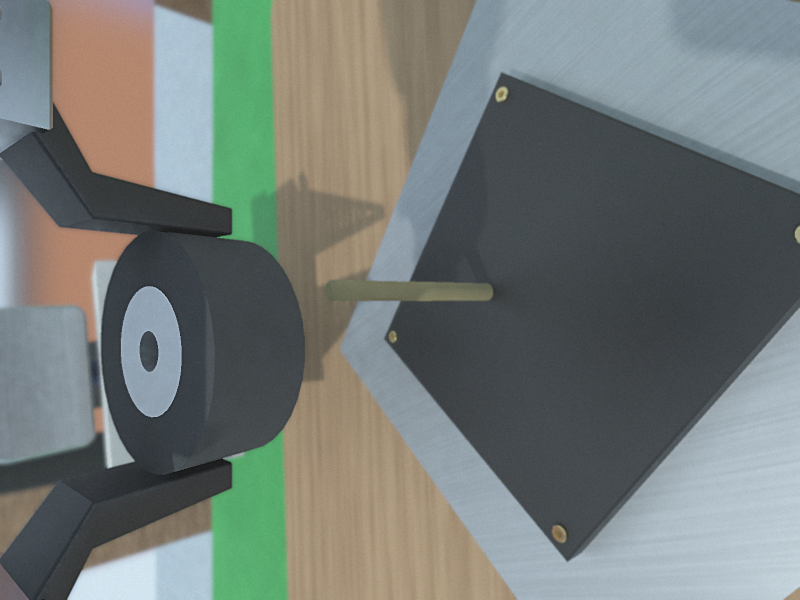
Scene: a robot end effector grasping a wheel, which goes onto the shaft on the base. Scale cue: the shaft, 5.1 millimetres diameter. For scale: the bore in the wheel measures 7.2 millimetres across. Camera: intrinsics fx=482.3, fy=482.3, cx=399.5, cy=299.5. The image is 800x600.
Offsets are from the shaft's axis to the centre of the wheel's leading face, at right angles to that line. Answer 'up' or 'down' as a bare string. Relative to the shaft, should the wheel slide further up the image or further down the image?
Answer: up
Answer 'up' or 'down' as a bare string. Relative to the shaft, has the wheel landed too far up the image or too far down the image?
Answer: down
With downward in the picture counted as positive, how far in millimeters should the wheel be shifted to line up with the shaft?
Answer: -11.1 mm
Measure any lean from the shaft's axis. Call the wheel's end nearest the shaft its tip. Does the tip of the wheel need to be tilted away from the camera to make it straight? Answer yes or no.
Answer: no
